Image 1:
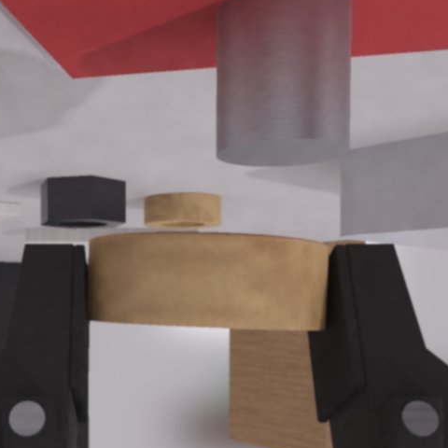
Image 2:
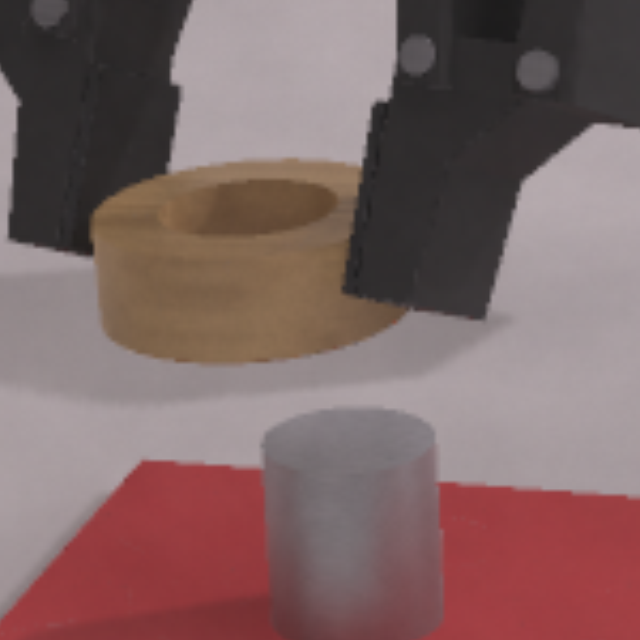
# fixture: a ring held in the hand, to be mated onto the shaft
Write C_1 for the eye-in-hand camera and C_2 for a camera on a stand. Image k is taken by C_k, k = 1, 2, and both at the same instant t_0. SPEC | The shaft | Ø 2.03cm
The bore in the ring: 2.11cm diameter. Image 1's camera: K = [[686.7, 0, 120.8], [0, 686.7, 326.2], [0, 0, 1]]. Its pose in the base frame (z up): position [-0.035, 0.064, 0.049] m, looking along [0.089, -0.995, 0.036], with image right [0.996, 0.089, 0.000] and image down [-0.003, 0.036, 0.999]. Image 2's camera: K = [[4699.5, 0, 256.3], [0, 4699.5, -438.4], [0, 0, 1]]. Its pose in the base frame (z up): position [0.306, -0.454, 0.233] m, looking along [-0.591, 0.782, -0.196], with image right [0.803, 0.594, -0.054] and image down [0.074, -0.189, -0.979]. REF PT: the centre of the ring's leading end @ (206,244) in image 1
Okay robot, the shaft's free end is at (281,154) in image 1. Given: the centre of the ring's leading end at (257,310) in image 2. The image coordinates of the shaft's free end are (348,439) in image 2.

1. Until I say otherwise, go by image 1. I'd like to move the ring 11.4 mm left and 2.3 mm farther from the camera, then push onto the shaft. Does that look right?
No. That move goes the wrong way. Swing the ring's tail end 2° right, pivoting on its leading end. Shift the ring 11.4 mm right and 2.3 mm farther from the camera. Then push it straight on.
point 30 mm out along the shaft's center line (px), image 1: (279,346)
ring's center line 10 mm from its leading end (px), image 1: (203,308)
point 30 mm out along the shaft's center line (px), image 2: (335,193)
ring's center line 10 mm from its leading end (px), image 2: (250,228)
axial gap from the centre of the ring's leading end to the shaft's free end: 14.0 mm
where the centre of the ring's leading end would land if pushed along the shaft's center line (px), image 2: (263,423)
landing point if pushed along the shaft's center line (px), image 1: (206,153)
